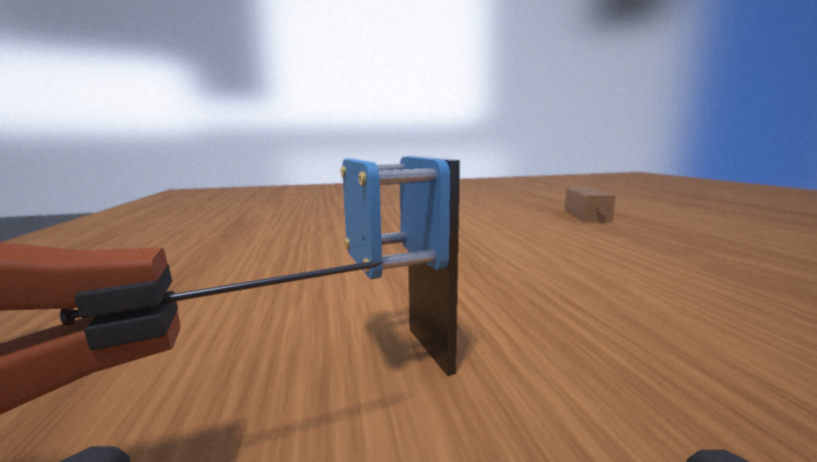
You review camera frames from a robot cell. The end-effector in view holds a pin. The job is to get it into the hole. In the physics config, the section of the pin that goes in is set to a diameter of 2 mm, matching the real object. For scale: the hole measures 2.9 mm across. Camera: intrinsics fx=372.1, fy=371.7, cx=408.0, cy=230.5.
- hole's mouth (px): (363, 239)
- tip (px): (383, 262)
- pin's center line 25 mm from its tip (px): (297, 276)
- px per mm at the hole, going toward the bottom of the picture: 2.7
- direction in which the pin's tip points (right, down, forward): [0.93, -0.13, 0.35]
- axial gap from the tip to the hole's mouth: 1.5 mm
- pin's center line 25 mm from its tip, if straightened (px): (297, 274)
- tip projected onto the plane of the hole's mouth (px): (387, 261)
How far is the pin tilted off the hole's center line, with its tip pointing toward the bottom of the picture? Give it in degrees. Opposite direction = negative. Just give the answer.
-1
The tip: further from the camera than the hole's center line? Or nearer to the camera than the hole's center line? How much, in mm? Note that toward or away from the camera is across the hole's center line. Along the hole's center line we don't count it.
26.7 mm nearer
